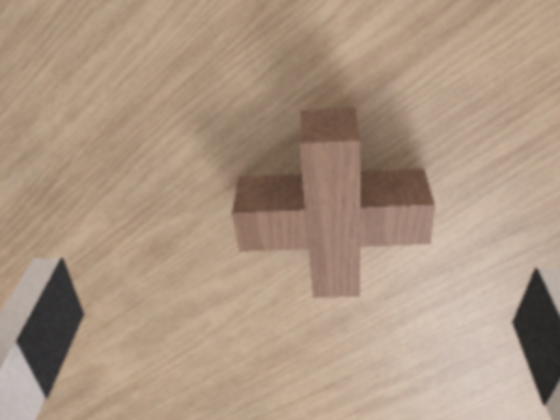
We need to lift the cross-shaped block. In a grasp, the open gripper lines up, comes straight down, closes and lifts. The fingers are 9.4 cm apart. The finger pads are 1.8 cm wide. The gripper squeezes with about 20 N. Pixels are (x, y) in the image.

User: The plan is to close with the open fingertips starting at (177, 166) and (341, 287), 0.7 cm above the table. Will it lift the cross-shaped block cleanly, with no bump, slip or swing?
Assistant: No
